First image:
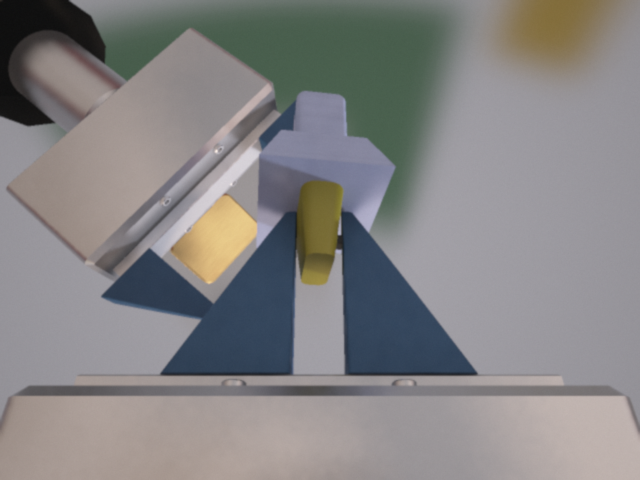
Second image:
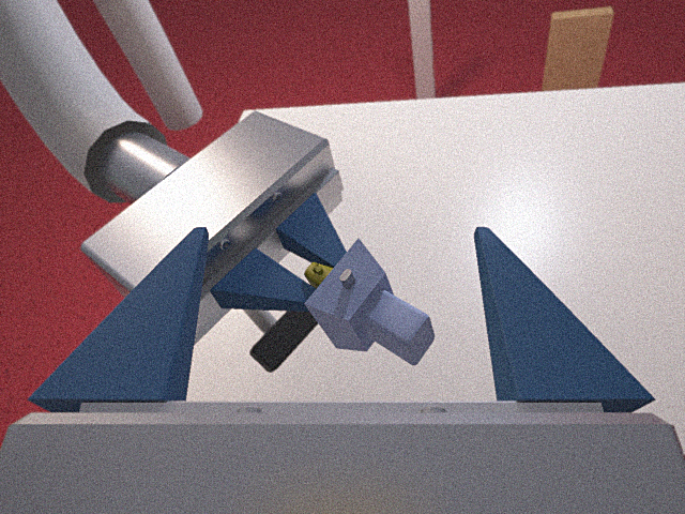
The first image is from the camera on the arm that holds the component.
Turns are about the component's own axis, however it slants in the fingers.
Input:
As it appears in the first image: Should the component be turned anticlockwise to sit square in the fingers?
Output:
Yes
